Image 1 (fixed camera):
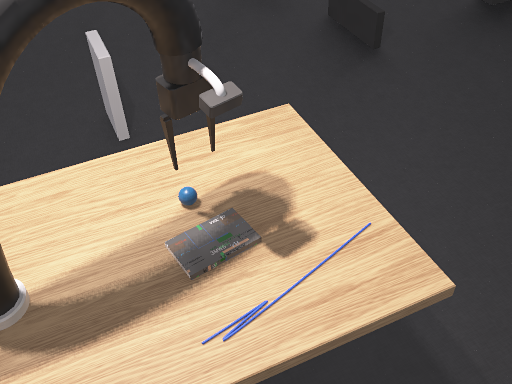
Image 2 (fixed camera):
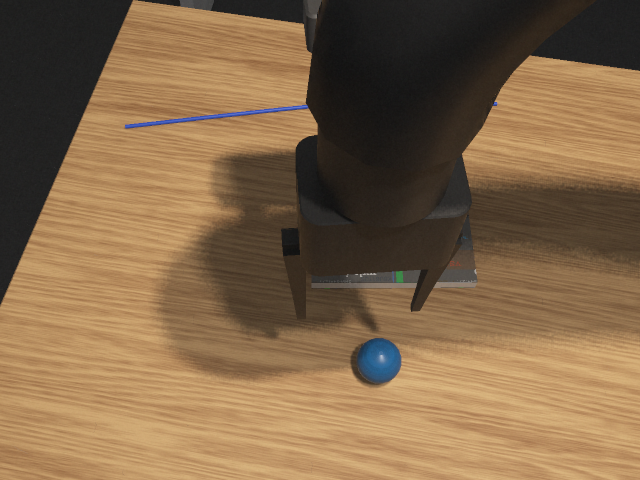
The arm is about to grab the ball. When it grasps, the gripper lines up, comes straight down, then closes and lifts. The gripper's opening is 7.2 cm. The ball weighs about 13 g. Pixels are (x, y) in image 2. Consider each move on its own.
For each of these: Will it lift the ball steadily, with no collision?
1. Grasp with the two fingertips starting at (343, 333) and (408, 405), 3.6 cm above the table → No
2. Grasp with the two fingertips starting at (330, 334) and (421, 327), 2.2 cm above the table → No
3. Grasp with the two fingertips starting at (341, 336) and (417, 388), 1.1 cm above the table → Yes
